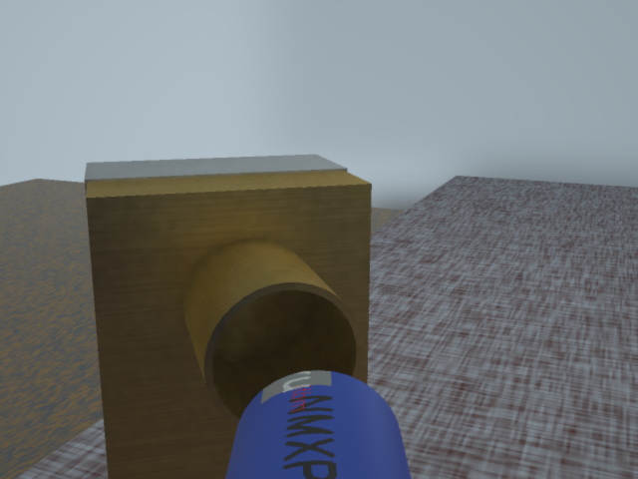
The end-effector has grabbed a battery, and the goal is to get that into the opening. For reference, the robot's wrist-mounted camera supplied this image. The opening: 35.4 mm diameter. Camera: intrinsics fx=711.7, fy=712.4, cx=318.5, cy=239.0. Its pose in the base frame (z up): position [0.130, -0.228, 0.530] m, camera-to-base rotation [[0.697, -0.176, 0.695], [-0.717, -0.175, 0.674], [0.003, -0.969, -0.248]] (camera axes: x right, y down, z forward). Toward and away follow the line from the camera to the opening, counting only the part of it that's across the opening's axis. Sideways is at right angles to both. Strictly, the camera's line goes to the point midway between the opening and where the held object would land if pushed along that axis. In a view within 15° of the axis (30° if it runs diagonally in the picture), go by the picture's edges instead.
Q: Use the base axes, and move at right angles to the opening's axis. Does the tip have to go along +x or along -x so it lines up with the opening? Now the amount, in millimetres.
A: 1.2 mm +x
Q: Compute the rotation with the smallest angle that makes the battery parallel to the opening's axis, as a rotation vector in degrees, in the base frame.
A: [1, -1, 17]
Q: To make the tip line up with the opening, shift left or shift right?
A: right
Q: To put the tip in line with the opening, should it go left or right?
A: right
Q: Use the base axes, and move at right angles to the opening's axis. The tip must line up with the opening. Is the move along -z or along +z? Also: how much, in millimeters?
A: 4.6 mm +z
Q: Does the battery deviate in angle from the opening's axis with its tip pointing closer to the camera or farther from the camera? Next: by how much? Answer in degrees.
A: 9 deg farther
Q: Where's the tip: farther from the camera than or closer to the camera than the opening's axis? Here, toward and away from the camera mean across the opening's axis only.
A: farther
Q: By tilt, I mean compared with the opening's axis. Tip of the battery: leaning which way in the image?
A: Right
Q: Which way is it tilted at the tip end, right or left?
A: right
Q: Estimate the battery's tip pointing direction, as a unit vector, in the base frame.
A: [0.72, 0.70, -0.02]
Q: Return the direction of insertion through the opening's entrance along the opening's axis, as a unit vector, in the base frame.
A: [0.49, 0.87, 0.00]
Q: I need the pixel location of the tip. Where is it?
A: (318, 447)
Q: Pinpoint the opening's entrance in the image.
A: (286, 361)
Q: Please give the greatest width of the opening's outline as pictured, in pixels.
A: 150
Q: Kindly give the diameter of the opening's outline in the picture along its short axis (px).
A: 132
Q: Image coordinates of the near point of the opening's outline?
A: (251, 301)
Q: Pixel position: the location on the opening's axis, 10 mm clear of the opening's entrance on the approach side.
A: (297, 378)
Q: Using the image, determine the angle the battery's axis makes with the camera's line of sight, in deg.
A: 30
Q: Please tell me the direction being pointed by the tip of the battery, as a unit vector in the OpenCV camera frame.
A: [0.00, -0.23, 0.97]
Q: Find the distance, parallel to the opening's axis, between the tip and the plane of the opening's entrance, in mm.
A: 31.7 mm
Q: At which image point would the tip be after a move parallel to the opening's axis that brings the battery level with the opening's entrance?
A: (280, 379)
